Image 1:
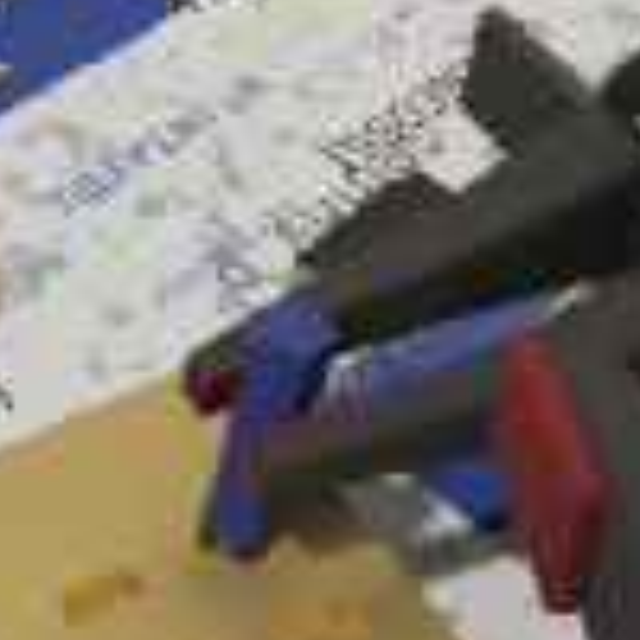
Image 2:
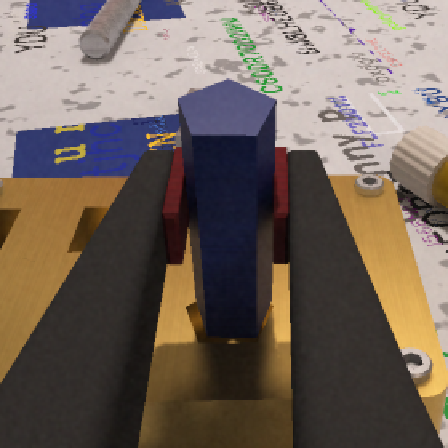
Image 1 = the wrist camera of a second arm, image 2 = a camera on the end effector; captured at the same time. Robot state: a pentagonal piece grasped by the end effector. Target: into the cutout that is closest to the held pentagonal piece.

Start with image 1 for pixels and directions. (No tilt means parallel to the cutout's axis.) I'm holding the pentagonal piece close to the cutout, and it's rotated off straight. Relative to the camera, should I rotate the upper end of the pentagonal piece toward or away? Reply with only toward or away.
toward
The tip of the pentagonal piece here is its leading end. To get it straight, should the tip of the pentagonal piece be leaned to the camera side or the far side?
Lean it 7° to the far side.
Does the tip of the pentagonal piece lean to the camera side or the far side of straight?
It leans to the camera side, by 7°.
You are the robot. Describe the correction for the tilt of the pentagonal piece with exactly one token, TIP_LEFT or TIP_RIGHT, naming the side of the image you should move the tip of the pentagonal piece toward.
TIP_RIGHT
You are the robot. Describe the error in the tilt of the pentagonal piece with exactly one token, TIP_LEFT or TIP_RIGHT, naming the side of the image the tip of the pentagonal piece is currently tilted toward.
TIP_LEFT
